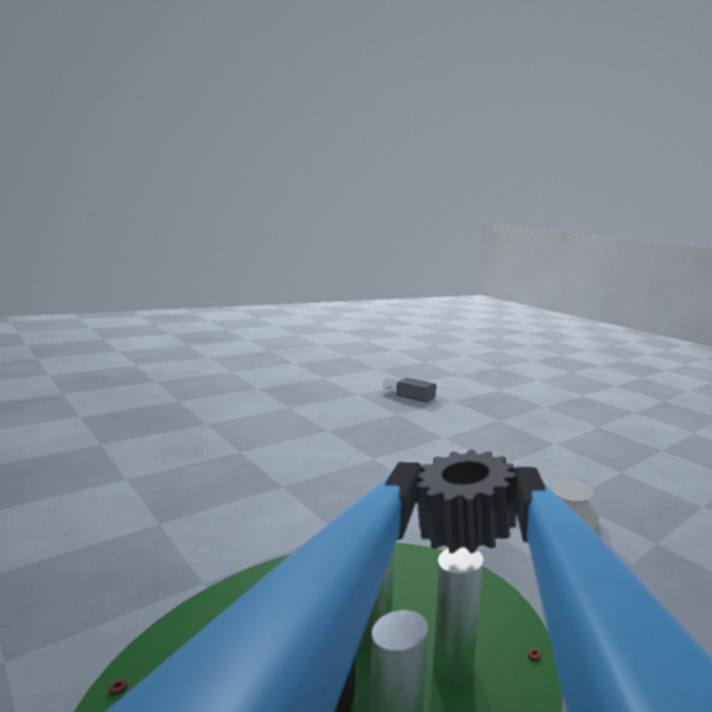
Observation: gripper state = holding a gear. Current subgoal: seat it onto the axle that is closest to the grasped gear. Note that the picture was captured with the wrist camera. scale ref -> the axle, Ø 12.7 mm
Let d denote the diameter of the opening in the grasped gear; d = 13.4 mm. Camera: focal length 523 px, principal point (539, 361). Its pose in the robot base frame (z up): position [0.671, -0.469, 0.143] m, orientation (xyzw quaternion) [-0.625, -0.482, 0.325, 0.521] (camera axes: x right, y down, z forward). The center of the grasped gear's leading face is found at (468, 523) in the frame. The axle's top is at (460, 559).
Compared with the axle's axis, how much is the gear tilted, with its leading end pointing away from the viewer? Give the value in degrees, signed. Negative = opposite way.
2

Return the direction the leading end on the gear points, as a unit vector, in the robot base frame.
[-0.01, 0.11, -0.99]

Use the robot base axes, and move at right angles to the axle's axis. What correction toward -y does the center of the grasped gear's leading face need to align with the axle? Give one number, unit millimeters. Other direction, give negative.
1.5

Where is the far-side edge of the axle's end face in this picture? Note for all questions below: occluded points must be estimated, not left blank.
(461, 546)

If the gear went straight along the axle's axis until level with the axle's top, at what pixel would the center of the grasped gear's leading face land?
(465, 558)

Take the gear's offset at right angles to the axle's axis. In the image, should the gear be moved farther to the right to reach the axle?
No

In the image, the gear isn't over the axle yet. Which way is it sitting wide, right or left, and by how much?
Right, 1.4 mm

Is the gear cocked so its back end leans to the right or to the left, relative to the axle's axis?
left

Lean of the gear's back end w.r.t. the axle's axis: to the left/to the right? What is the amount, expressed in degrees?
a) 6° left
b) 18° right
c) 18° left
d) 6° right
a

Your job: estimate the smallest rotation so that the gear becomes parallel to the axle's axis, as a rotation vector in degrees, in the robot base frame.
[-6, -1, 0]

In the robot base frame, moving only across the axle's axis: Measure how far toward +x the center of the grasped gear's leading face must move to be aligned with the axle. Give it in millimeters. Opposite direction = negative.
0.1
